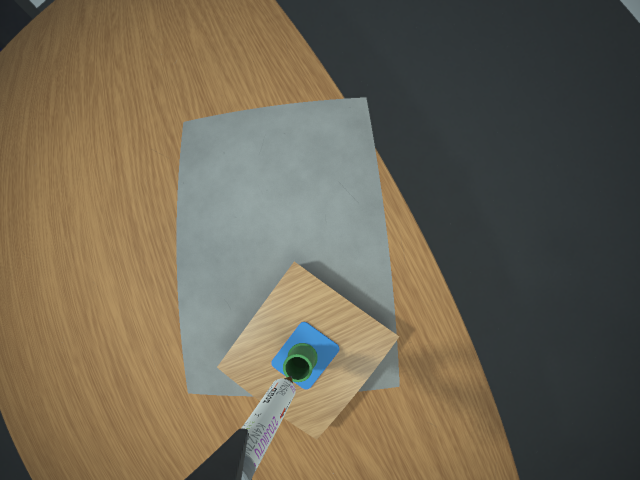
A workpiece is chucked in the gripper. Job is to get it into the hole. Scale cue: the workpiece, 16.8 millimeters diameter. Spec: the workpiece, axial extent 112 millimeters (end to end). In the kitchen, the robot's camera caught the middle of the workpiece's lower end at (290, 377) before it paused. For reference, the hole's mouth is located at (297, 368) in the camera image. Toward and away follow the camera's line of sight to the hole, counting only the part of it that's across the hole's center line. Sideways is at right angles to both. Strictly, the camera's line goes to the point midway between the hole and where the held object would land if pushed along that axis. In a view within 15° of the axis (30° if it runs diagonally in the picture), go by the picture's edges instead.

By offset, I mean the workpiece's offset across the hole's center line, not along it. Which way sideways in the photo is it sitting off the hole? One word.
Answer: left

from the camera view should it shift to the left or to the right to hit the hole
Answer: to the right

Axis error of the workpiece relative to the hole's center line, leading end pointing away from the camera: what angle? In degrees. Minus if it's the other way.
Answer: -11.2

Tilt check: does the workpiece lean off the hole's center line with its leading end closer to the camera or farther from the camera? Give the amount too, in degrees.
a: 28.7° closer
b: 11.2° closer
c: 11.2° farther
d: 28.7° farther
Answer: b

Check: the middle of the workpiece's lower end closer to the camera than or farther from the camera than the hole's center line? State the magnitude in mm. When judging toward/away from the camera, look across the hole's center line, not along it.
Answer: farther, 4 mm

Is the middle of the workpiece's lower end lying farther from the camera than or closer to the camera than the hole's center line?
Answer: farther

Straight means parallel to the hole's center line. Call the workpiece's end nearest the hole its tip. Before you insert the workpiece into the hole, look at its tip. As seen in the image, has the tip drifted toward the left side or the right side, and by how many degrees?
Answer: The right side, 1.7 degrees

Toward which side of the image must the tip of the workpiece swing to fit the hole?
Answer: Left

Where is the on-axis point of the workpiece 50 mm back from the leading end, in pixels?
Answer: (270, 411)

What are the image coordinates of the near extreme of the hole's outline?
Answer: (302, 358)

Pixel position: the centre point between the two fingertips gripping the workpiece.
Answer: (246, 447)

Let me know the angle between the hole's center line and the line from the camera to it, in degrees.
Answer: 16.2°

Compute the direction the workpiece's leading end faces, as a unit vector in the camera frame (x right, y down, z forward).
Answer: [0.15, 0.00, 0.99]

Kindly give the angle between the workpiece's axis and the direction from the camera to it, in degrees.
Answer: 29.4°

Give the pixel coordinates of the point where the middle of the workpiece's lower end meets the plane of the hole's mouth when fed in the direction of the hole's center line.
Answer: (293, 371)

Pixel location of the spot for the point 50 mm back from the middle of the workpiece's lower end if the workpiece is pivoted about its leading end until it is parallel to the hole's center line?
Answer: (279, 399)

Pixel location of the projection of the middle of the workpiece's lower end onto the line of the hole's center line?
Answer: (294, 373)
